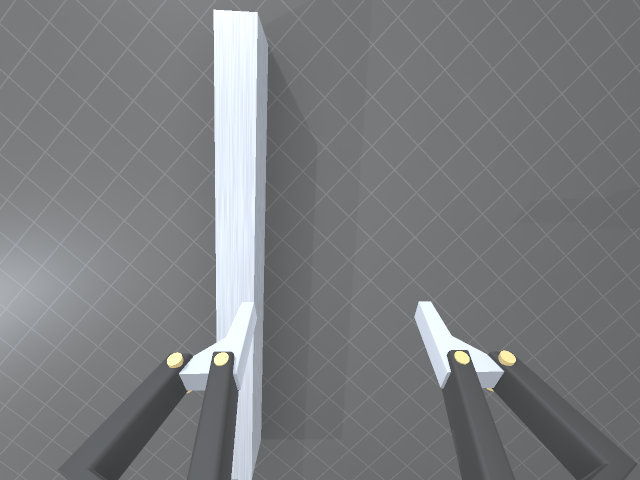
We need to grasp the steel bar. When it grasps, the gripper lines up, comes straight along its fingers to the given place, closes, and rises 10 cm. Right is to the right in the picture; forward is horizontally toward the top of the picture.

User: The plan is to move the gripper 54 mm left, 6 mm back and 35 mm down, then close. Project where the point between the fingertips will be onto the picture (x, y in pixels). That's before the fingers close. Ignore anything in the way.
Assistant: (233, 294)

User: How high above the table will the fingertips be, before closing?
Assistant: 34 mm

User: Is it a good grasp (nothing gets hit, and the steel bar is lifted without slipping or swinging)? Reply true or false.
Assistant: false
